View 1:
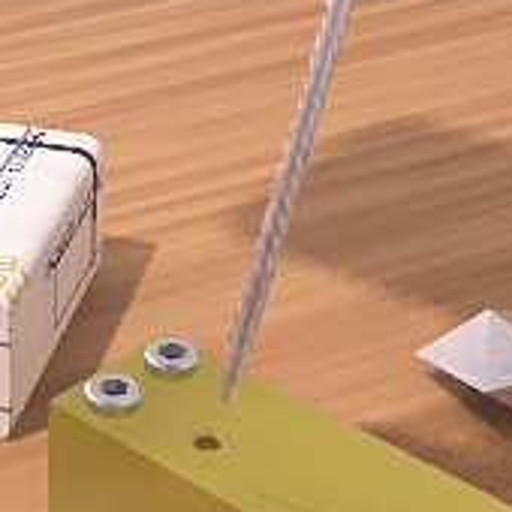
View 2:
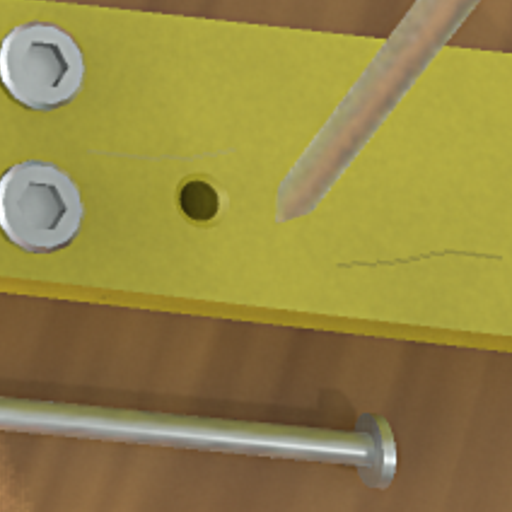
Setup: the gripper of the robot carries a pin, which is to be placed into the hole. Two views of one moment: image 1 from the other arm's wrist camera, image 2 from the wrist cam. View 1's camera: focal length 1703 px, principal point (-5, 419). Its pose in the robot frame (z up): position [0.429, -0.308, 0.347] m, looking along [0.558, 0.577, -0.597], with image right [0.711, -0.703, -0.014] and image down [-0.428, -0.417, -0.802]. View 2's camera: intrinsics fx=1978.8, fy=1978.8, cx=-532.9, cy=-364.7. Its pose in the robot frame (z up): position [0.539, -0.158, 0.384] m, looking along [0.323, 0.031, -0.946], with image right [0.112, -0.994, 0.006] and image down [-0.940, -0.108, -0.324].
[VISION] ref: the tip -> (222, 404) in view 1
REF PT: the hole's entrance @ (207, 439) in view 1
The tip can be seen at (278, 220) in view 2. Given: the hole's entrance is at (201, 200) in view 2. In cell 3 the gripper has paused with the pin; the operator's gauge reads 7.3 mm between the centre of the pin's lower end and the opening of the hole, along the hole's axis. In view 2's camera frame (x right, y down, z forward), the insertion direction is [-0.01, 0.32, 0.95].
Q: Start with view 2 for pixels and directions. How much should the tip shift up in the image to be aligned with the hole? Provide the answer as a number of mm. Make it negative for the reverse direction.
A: +2.1
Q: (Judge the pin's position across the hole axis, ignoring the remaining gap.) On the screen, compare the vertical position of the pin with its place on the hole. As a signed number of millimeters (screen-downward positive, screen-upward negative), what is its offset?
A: +2.1 mm
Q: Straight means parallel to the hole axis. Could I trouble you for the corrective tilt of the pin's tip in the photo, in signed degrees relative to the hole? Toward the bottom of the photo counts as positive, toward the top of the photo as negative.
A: -21°
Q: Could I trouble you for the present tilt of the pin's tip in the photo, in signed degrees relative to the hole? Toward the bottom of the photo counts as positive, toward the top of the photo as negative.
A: +21°
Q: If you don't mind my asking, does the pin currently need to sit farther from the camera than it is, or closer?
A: closer
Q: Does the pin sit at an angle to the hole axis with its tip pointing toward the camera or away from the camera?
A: toward
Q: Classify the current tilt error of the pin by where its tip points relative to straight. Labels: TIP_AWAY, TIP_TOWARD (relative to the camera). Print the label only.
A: TIP_TOWARD
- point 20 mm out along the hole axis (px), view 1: (218, 291)
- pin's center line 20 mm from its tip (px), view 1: (273, 231)
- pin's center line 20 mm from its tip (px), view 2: (379, 89)
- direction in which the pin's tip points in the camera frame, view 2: [-0.01, 0.65, 0.76]
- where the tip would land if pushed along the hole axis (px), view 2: (240, 225)
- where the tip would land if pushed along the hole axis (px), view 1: (218, 456)
